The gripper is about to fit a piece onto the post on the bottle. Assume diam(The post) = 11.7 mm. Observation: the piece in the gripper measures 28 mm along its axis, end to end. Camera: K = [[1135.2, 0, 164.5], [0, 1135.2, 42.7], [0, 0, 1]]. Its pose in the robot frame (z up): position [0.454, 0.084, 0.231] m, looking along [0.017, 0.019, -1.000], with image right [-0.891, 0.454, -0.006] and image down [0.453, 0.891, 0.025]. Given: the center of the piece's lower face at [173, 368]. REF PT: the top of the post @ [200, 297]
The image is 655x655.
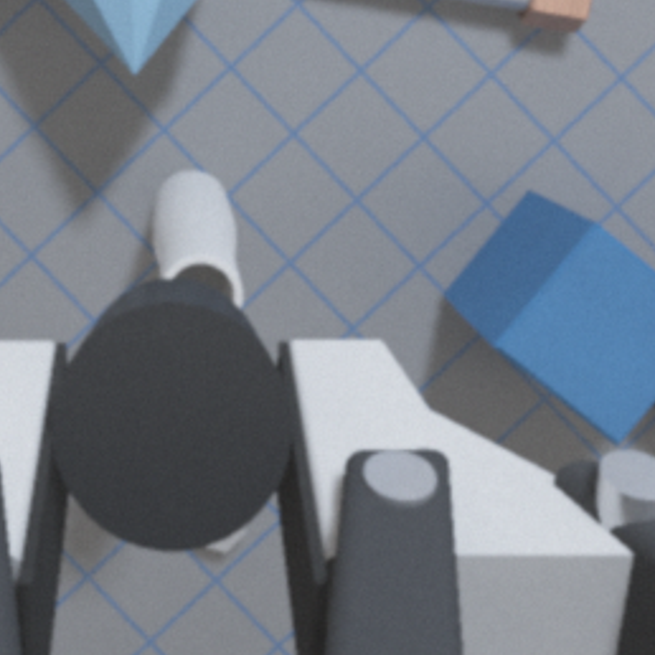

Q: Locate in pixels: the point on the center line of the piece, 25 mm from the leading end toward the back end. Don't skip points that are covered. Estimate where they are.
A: [172, 418]
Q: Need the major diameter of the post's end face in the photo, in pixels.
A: 84 px
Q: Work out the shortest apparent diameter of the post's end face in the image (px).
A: 83 px
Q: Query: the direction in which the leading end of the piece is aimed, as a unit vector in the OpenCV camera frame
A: [0.01, 0.14, 0.99]
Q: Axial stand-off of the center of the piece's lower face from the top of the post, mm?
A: Hard to tell from nearly end-on: probably 45 to 62 mm. A side view would settle it.
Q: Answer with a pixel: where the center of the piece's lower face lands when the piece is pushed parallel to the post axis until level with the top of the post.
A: [172, 256]
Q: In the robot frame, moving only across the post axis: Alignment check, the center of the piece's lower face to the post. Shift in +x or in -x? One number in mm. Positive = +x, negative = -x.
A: -1
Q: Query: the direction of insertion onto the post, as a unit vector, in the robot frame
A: [0.00, 0.00, -1.00]
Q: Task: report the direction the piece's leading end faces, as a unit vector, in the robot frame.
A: [0.07, 0.15, -0.99]
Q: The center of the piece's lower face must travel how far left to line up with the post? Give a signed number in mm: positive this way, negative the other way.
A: -4
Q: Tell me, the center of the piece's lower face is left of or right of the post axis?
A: Left
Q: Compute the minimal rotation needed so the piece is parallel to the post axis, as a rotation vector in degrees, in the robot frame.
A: [-9, 4, 0]
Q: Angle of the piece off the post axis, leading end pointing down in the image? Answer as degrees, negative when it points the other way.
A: 9
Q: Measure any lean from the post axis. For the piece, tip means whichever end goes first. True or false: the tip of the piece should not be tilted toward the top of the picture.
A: False
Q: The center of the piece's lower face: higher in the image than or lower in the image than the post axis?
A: Higher
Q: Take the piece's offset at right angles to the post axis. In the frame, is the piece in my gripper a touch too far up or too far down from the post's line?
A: up
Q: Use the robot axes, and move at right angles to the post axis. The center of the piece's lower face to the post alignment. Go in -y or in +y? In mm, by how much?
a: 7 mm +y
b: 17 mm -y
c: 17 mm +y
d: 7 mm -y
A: a
